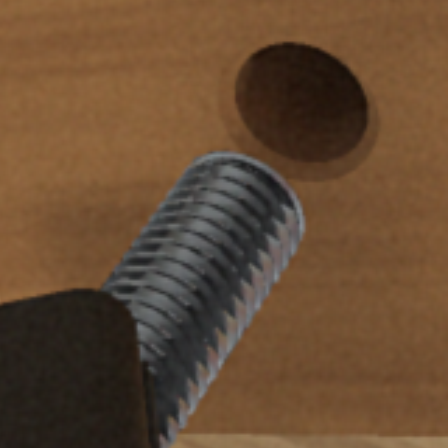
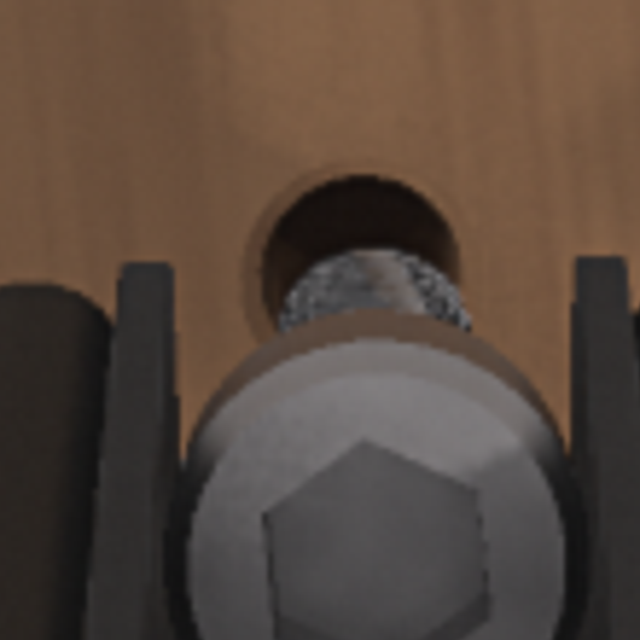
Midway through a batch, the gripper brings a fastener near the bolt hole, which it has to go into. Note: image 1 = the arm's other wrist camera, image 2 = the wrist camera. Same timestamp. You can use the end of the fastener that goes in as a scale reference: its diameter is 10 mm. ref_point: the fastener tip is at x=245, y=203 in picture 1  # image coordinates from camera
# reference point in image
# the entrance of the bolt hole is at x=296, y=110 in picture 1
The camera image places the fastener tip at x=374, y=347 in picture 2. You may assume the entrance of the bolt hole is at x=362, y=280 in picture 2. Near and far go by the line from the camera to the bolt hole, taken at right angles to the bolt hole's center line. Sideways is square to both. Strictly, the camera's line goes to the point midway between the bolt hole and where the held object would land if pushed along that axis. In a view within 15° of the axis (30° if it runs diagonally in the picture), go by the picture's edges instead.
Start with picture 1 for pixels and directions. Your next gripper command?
Swing the fastener's back end 3 degrees right and 5 degrees to the near side, pivoting on its tip. Then push it straight in.
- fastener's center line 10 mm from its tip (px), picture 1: x=189, y=286
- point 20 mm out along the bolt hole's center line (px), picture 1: x=214, y=255
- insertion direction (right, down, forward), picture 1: [0.39, -0.44, 0.81]
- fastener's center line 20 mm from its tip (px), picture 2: x=375, y=424
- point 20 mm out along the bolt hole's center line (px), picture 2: x=380, y=383
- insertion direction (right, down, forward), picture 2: [-0.06, -0.02, 1.00]
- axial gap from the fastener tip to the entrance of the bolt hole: 13 mm
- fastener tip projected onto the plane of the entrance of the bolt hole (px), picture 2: x=362, y=281
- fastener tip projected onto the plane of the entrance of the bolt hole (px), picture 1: x=297, y=110
